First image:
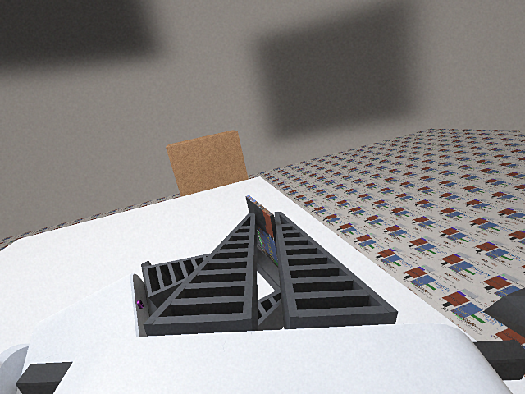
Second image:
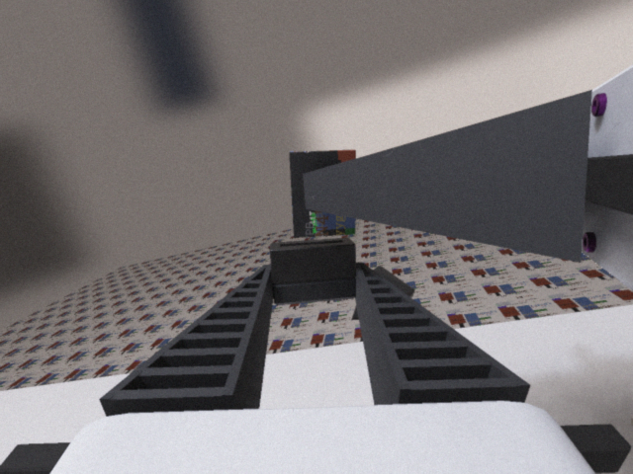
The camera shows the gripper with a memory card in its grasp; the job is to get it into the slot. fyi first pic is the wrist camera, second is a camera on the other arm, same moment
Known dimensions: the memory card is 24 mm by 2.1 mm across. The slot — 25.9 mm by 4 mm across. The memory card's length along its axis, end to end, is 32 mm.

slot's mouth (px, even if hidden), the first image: [274, 250]
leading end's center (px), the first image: [267, 253]
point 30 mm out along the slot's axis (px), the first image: [270, 205]
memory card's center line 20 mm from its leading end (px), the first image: [262, 224]
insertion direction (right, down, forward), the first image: [0.09, 0.87, 0.48]
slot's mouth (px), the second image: [311, 243]
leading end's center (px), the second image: [324, 235]
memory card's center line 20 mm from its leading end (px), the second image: [323, 184]
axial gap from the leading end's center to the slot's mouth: 4.5 mm
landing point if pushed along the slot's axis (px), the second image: [325, 246]
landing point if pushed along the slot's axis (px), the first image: [268, 259]
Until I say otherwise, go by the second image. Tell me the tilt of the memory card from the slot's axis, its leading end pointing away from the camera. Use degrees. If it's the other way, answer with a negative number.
+4.5
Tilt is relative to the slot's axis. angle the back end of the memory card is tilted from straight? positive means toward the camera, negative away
+4.5°
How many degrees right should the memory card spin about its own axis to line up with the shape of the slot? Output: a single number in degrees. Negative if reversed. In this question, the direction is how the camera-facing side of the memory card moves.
+1.4
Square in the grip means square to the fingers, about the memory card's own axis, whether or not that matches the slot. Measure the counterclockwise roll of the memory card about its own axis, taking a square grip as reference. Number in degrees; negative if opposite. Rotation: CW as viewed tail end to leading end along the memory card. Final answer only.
+29.9
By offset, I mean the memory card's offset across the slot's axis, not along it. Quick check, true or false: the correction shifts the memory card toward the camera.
False
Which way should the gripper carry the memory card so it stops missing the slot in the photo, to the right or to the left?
It should carry it to the left.
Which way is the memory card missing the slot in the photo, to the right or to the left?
It's missing it to the right.
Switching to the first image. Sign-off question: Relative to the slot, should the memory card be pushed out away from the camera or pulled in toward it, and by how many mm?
Out away from the camera, 7.3 mm
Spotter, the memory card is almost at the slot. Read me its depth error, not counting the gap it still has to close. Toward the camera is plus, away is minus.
+7.3 mm
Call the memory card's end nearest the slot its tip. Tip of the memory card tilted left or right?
Right
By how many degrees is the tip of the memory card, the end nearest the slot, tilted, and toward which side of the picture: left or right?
3.9° to the right
